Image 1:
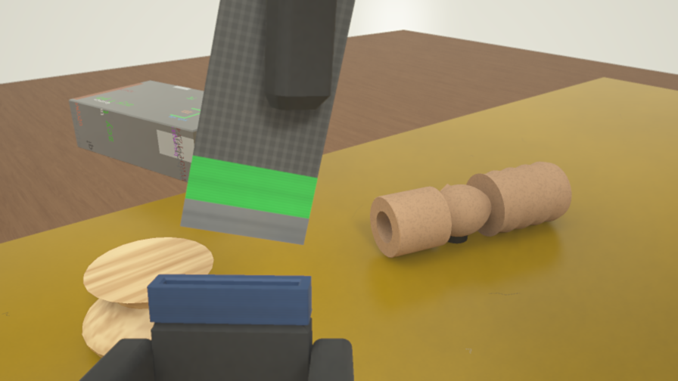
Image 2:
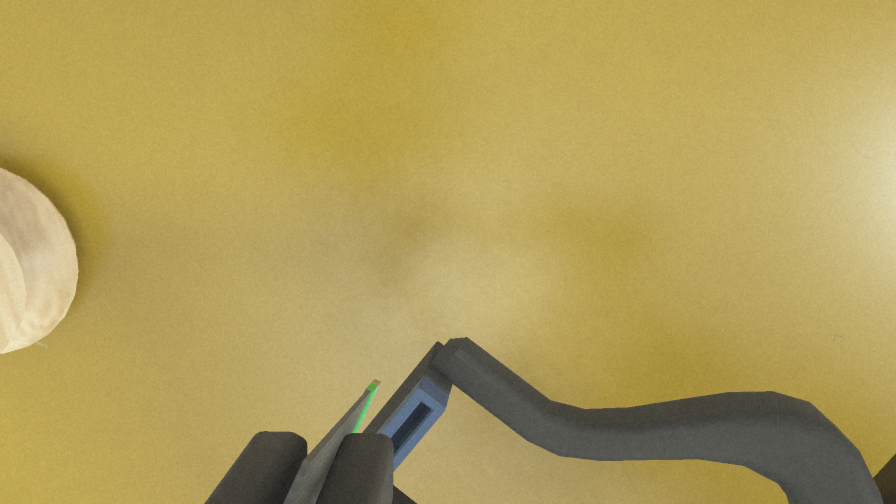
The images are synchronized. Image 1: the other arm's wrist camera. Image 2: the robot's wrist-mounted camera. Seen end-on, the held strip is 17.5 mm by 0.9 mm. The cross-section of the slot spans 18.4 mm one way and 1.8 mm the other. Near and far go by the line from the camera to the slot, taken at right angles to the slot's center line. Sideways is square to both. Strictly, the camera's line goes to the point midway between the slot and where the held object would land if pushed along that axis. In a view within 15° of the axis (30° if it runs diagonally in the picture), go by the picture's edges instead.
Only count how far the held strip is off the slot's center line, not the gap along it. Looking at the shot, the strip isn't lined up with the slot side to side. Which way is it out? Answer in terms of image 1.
Right
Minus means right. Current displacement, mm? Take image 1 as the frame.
-2 mm
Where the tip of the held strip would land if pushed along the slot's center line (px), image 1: [244, 266]
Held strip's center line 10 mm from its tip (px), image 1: [256, 166]
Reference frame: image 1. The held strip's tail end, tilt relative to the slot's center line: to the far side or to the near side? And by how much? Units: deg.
1 degree to the far side
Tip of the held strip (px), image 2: [350, 440]
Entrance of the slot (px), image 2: [386, 454]
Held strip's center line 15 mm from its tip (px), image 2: [331, 467]
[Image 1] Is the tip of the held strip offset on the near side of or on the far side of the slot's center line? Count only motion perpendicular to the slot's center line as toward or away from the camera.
Far side
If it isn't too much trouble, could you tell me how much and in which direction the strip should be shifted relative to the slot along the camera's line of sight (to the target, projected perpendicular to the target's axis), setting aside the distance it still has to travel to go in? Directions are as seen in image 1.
5 mm toward the camera
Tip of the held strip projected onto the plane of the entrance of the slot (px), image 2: [358, 426]
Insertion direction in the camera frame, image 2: [0.10, -0.17, 0.98]
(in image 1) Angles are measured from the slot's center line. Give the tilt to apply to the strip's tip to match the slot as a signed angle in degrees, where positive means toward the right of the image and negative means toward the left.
+13°
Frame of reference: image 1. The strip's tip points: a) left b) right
a
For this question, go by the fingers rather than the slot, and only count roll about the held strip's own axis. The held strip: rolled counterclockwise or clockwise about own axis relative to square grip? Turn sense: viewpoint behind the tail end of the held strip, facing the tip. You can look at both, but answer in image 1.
Clockwise
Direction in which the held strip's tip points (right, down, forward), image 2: [0.02, 0.04, 1.00]
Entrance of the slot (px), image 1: [230, 281]
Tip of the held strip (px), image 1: [243, 234]
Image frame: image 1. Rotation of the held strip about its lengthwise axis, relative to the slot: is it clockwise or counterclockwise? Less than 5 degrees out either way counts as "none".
Counterclockwise
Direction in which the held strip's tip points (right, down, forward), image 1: [-0.21, 0.96, 0.16]
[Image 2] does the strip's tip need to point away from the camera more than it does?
no
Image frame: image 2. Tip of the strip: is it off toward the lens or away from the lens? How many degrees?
Away from the lens, 13°
